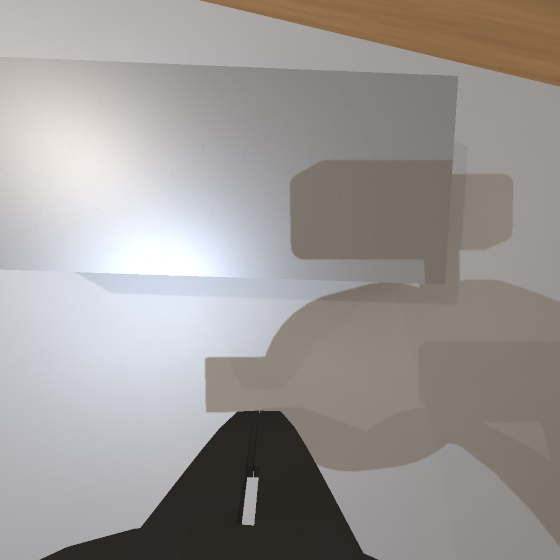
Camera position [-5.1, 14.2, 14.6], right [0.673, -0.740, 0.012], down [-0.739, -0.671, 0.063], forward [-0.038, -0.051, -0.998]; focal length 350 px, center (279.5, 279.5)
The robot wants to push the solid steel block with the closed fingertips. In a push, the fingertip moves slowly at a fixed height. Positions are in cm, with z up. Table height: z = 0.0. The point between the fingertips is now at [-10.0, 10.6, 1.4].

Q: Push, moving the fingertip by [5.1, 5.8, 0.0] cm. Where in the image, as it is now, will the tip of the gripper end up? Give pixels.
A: [235, 214]

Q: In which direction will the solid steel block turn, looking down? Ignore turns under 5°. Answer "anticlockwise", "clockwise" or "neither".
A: neither
